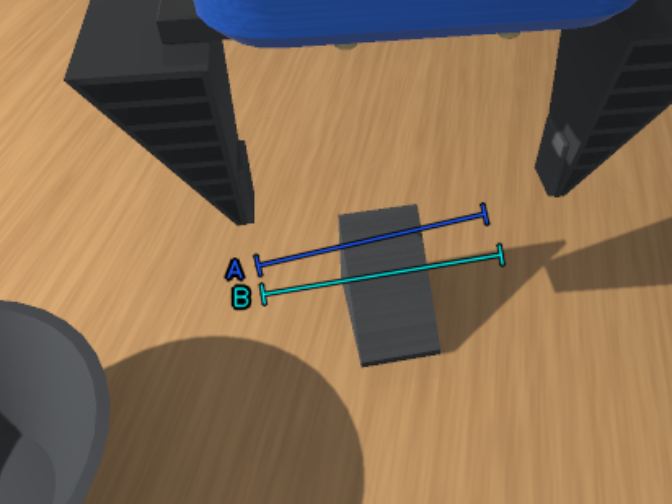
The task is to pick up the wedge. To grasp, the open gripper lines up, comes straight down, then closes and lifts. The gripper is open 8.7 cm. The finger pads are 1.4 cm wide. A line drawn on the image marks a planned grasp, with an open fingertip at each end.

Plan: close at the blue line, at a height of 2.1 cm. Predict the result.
It's held firmly, and lifts cleanly.
